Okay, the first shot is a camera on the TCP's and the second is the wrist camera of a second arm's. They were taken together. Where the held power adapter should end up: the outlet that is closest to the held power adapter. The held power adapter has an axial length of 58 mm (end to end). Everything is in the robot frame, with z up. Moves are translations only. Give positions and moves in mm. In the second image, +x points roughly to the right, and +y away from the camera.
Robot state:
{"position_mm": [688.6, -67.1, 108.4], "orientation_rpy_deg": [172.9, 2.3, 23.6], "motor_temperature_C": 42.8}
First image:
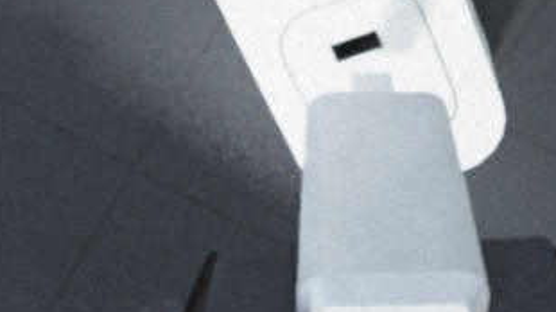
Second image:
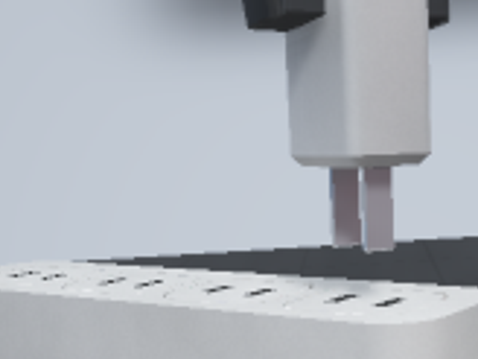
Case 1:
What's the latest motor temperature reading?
42.8 C

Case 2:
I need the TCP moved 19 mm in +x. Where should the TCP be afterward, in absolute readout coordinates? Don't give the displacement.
[707.6, -67.1, 108.4]
